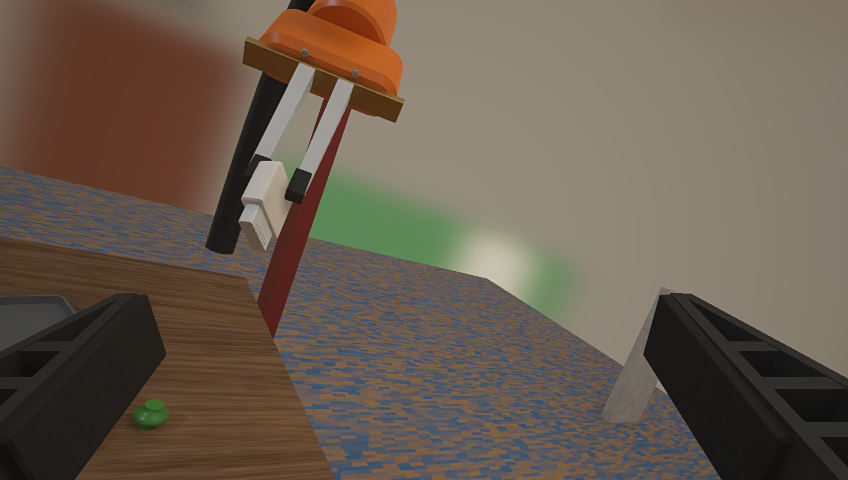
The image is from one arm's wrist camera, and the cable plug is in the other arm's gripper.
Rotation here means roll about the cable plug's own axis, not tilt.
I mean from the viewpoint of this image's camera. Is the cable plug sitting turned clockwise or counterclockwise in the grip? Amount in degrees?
counterclockwise, 21 deg
